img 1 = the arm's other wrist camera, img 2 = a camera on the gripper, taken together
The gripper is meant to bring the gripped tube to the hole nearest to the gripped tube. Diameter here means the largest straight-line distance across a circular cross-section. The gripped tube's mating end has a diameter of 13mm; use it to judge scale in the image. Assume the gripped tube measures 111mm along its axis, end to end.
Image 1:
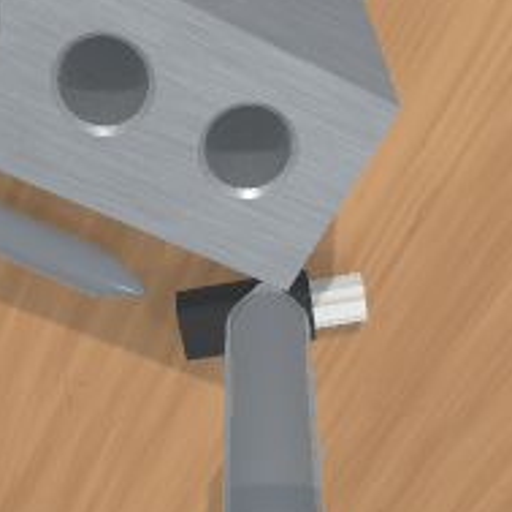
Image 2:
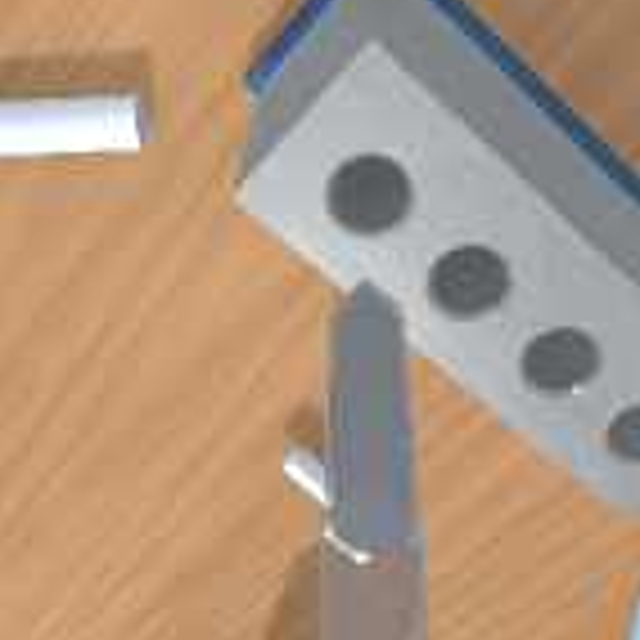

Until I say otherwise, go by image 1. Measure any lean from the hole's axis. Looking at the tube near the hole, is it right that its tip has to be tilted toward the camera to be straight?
Yes
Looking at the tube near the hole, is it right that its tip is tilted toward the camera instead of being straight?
No
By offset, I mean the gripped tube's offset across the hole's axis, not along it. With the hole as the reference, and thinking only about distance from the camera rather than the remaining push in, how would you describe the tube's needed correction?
Closer to the camera
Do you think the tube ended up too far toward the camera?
No
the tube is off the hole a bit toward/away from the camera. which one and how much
away, 2 mm
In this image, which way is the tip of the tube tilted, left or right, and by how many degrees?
Right, 2 degrees
